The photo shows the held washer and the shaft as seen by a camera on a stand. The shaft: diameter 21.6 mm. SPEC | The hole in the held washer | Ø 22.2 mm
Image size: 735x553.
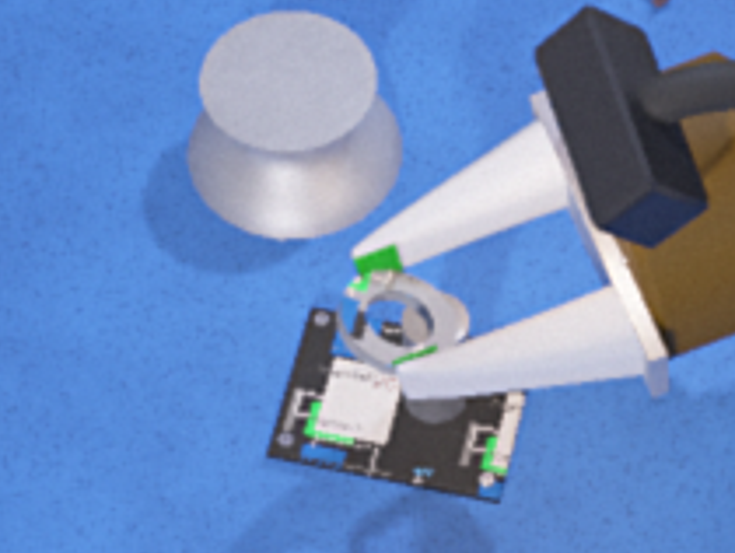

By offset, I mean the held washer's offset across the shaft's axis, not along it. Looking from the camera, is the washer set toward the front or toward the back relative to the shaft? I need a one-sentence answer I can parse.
It is set toward the front.

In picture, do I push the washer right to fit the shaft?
Yes

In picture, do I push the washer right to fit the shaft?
Yes

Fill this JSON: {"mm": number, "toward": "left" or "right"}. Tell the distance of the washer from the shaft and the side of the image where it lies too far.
{"mm": 12.7, "toward": "left"}

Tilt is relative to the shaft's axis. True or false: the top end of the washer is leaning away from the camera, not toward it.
True

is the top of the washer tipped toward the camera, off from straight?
no

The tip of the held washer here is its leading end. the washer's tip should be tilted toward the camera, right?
no

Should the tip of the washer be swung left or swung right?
It should be swung right.
